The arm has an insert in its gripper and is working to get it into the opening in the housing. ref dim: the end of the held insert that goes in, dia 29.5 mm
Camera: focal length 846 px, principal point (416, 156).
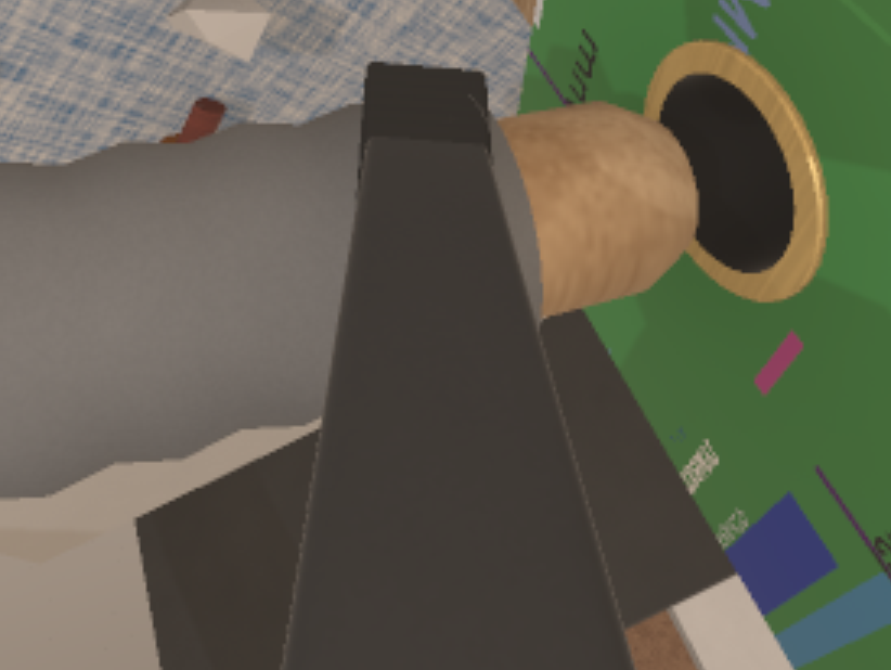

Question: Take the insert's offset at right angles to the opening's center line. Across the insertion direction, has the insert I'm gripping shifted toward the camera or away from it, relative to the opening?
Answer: It has shifted away from the camera.
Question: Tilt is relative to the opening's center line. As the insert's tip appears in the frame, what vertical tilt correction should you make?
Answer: Tip tilted up
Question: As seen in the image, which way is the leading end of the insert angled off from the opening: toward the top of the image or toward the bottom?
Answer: bottom
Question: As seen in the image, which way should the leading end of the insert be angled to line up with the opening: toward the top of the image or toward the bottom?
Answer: top
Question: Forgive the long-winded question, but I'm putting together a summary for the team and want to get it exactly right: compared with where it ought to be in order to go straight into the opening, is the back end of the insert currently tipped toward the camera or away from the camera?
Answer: Toward
